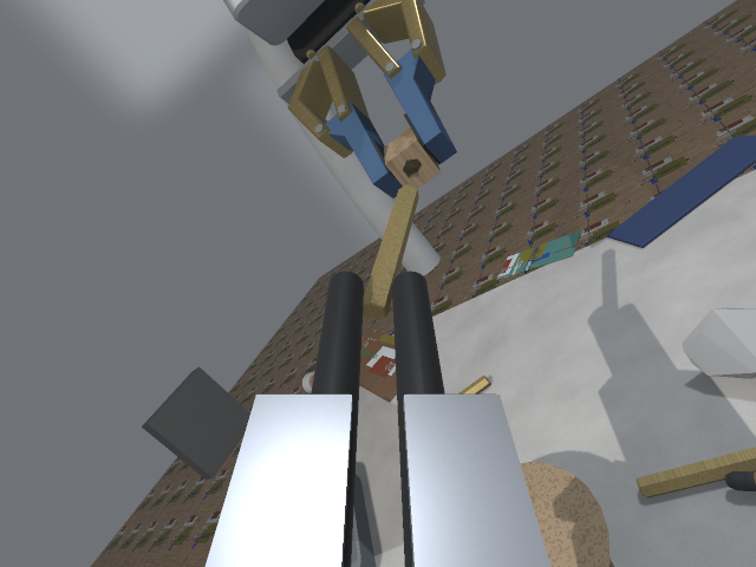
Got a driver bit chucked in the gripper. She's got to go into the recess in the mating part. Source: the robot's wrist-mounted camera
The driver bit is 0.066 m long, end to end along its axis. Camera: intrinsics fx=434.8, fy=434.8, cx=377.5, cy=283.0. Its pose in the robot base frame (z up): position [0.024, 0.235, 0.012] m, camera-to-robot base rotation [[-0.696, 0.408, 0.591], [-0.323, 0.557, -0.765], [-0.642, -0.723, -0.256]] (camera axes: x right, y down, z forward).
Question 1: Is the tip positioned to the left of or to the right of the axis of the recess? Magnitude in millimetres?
3.8 mm left
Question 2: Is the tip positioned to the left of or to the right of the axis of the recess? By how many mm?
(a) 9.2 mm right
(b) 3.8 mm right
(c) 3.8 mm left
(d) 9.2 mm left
c
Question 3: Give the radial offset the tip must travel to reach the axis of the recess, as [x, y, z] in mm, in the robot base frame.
[-4.0, -1.1, -0.2]
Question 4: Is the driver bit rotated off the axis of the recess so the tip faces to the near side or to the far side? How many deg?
9° to the near side
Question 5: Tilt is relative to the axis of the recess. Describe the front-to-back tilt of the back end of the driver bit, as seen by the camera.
Leaning away from the camera
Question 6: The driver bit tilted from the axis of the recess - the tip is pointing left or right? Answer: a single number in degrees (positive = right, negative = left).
16
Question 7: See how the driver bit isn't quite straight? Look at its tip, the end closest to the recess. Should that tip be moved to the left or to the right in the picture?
Left
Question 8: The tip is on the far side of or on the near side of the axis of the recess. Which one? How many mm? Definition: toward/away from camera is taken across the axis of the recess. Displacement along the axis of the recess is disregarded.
1.8 mm to the far side
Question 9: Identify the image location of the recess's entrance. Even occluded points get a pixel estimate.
[413, 168]
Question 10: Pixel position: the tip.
[409, 192]
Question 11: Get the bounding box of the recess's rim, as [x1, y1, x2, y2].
[402, 158, 423, 177]
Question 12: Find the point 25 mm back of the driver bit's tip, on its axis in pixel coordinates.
[397, 231]
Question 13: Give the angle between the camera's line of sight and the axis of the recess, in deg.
22
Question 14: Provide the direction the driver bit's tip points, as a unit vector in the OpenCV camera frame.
[0.22, -0.72, 0.66]
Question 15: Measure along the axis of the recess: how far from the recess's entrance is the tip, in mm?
20.7 mm
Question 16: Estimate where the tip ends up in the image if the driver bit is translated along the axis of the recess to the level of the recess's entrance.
[405, 174]
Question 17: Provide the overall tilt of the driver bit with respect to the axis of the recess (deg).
18
